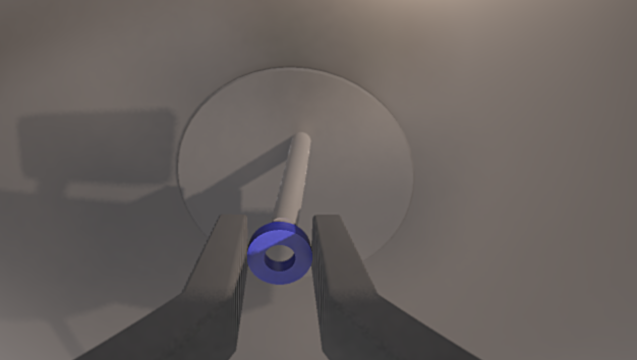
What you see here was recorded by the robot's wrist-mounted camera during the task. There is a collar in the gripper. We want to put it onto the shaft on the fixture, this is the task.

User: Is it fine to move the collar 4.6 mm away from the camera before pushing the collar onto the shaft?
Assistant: No. That move goes the wrong way. Tilt the collar's rear end 6° left and 11° away from the camera, pivoting on its leading end. Move the collar 4.6 mm towards the camera. Then push it straight on.

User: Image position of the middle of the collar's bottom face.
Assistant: (279, 248)

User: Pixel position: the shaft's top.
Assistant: (283, 228)

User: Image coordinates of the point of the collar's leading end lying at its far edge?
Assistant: (274, 273)

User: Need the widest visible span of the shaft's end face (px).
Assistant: 28 px

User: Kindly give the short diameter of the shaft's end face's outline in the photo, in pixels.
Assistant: 22 px

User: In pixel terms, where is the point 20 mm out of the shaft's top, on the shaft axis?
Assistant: (270, 291)

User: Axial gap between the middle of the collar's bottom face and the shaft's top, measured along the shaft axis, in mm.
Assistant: 1.8 mm

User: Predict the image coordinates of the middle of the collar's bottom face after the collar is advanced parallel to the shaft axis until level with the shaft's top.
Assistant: (280, 243)
